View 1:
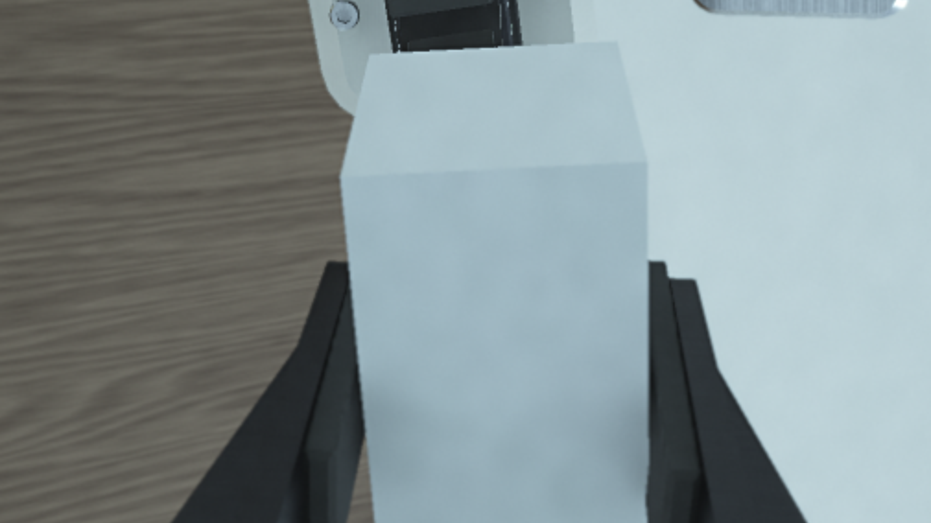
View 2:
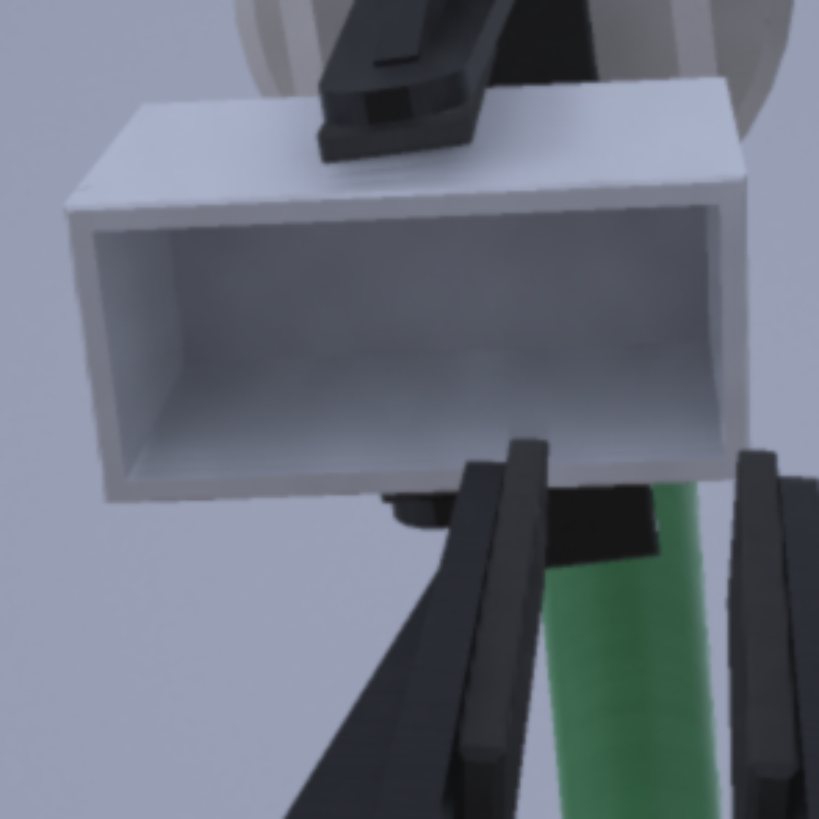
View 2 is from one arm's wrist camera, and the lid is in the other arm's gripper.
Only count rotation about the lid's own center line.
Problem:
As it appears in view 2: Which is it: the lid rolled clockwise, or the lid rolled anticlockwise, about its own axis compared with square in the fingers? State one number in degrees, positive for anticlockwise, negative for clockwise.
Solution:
-5
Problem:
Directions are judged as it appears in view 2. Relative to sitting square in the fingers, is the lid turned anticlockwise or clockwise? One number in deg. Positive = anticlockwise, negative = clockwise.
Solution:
-5
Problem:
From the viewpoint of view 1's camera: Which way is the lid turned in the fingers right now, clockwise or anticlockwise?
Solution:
Anticlockwise
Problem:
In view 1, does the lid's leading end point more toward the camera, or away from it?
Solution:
Away
